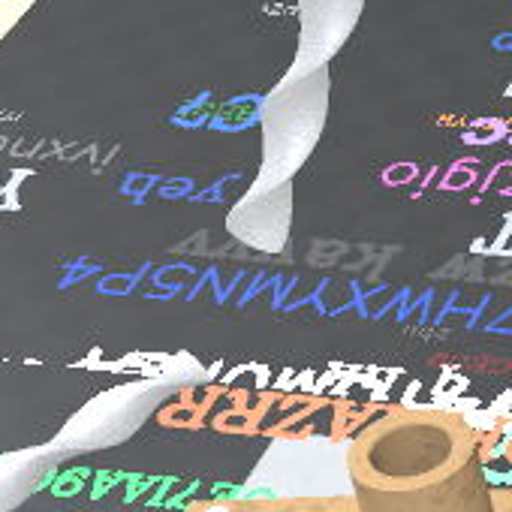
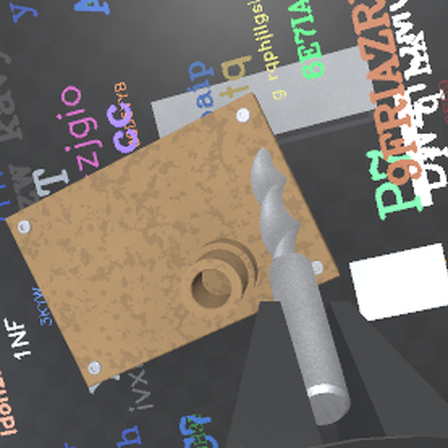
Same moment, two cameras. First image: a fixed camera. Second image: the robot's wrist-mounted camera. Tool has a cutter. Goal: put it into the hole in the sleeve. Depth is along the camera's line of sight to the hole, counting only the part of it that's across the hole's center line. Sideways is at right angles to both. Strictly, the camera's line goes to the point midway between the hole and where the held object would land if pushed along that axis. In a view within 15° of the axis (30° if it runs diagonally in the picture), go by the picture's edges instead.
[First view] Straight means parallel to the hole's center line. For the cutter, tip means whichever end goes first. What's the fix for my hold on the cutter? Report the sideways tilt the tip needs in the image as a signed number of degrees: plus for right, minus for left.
24°
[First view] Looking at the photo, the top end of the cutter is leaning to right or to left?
right
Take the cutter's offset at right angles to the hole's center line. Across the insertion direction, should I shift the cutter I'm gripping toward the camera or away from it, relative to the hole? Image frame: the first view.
I should shift it toward the camera.
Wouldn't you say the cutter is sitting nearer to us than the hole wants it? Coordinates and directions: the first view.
No
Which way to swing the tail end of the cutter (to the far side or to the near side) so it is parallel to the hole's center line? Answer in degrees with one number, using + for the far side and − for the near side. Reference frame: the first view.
13
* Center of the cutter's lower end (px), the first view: [253, 236]
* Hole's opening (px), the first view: [411, 448]
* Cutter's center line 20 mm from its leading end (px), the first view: [286, 132]
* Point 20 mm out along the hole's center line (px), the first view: [380, 333]
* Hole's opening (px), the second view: [210, 289]
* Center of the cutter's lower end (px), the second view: [264, 162]
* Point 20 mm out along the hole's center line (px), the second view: [201, 302]
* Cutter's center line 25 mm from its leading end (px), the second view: [276, 211]
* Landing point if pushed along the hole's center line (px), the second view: [268, 162]
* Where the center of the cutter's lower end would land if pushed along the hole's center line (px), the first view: [278, 323]
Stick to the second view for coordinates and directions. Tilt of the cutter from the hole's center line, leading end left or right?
Left
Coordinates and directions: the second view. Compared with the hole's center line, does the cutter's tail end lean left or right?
Right
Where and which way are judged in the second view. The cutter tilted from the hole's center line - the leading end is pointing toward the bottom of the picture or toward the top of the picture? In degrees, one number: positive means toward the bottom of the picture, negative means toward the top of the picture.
-25
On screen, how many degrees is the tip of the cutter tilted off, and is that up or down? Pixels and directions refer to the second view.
25°, up
